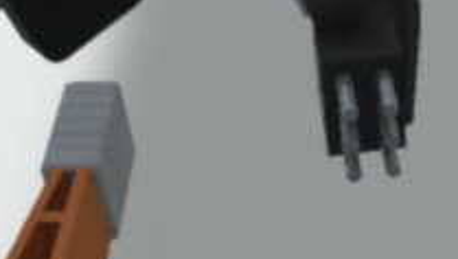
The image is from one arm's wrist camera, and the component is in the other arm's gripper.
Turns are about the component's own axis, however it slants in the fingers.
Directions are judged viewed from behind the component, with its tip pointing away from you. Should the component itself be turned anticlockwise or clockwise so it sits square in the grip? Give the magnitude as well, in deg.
16.8° clockwise
